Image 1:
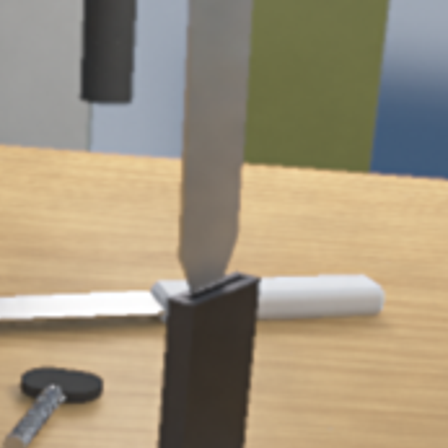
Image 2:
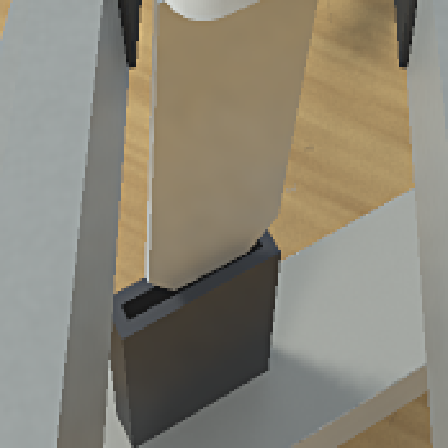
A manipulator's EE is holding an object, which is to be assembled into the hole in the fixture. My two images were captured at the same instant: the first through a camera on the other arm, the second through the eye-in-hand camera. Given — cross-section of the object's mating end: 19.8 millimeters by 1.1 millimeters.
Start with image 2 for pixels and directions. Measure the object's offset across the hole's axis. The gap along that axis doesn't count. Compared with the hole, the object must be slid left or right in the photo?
Left
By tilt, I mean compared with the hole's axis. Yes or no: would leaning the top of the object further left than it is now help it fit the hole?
yes
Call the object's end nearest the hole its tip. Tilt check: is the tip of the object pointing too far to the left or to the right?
left
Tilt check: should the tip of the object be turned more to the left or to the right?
right
